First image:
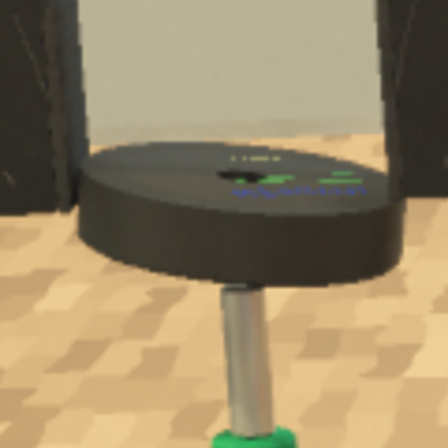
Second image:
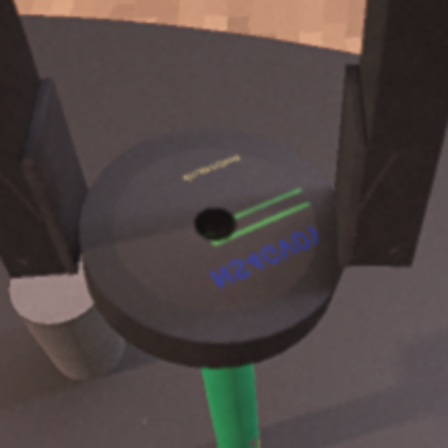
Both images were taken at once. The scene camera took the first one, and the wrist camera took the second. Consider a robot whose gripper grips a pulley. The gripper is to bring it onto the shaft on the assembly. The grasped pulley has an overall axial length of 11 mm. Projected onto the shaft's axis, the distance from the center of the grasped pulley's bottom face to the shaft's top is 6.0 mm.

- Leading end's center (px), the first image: (237, 247)
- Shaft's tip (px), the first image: (242, 283)
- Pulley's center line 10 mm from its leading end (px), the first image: (242, 182)
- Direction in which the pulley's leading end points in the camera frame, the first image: [-0.05, 0.99, 0.15]
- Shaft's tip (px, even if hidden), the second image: (213, 265)
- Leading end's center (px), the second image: (211, 257)
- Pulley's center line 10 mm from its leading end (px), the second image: (215, 226)
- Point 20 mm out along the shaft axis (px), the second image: (205, 203)
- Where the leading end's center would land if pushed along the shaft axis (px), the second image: (213, 274)
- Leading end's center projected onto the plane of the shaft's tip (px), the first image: (240, 286)
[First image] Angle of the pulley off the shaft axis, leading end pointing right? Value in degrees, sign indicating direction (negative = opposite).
-8
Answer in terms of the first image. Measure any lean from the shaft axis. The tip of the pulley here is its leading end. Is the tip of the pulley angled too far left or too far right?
Too far left
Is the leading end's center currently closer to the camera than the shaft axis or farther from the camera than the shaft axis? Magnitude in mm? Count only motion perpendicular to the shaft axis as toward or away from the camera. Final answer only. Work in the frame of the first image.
Closer, 2.1 mm
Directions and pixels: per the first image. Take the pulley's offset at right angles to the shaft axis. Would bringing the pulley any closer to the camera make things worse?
Yes
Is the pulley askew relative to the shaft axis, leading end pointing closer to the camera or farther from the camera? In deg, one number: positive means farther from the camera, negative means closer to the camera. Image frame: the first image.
+2
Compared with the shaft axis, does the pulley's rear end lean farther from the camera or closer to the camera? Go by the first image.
Closer
